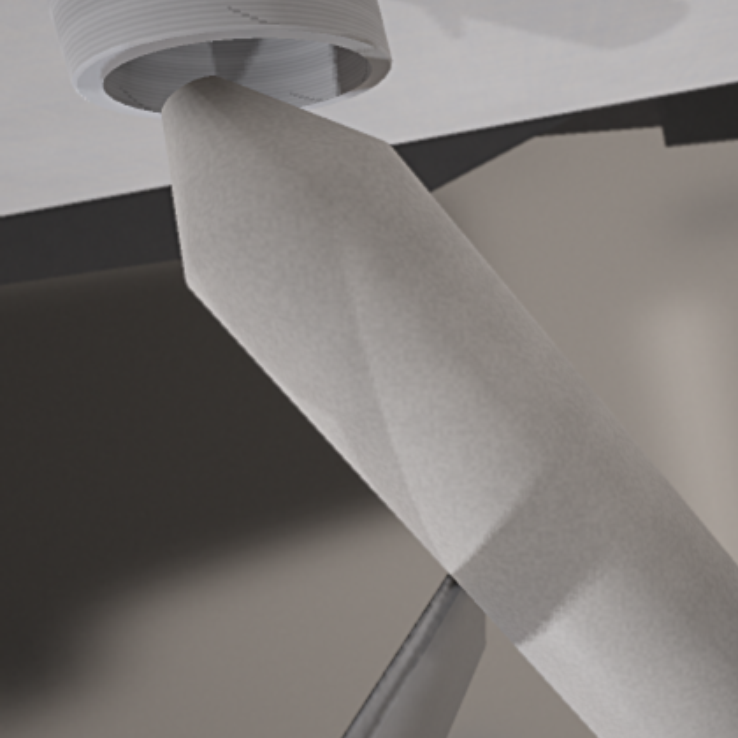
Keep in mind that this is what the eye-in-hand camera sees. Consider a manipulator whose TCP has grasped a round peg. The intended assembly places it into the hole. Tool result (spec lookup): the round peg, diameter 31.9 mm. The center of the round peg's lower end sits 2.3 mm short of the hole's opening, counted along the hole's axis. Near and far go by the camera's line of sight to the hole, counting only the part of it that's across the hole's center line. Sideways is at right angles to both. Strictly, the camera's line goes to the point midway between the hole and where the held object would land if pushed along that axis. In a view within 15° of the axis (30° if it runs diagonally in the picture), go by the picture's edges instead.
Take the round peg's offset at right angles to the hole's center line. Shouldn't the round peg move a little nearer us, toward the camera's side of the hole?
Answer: No
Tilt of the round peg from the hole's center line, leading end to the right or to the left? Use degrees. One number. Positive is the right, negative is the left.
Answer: -24.7
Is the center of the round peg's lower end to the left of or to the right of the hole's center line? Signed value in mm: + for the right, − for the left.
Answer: -6.7
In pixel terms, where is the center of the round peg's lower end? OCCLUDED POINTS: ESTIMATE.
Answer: (195, 100)
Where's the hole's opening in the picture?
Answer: (247, 82)
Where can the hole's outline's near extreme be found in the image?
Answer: (240, 38)
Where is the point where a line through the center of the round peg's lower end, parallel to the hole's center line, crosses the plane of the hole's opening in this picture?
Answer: (190, 82)
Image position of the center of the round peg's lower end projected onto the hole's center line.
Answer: (252, 99)
